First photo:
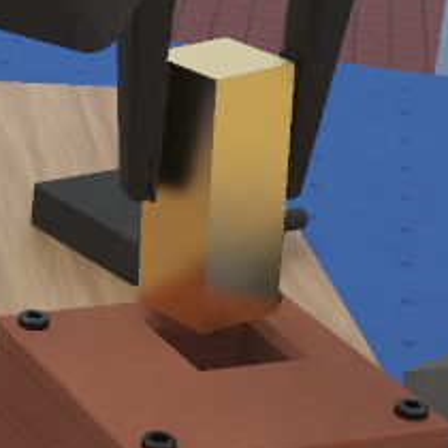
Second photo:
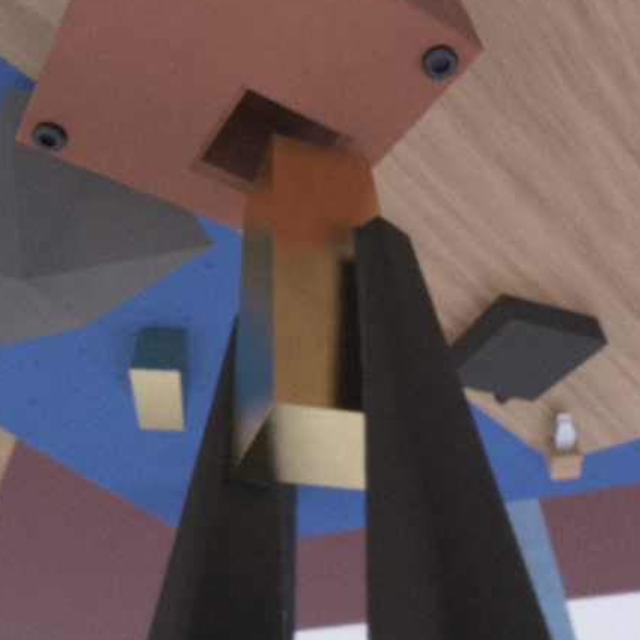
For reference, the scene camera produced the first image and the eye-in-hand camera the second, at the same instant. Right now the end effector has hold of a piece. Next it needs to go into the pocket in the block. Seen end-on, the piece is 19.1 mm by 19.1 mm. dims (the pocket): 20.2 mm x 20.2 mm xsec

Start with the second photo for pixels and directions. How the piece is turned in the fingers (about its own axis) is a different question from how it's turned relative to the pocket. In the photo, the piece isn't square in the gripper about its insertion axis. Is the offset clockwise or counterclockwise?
Counterclockwise

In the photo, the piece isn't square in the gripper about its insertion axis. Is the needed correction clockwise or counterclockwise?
Clockwise

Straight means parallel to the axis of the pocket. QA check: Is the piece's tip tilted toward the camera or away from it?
The tip is tilted 2° away from the camera.

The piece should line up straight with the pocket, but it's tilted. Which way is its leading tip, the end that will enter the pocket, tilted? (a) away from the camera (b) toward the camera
a

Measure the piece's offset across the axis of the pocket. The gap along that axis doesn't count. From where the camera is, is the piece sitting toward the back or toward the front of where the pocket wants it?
back

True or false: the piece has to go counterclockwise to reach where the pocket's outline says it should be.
False.

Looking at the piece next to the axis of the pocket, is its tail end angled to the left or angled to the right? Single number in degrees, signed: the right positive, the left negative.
3
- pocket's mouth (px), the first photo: (224, 337)
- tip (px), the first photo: (207, 306)
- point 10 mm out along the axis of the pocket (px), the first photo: (230, 289)
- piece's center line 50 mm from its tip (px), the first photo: (221, 58)
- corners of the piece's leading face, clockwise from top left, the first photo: (137, 300), (212, 279), (277, 312), (202, 334)
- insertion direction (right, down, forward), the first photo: [-0.08, 0.94, 0.34]
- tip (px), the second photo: (304, 182)
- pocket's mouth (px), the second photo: (268, 153)
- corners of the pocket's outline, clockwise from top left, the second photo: (247, 93), (341, 140), (287, 204), (198, 166)
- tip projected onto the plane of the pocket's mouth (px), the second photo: (304, 172)
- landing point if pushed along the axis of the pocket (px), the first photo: (205, 319)
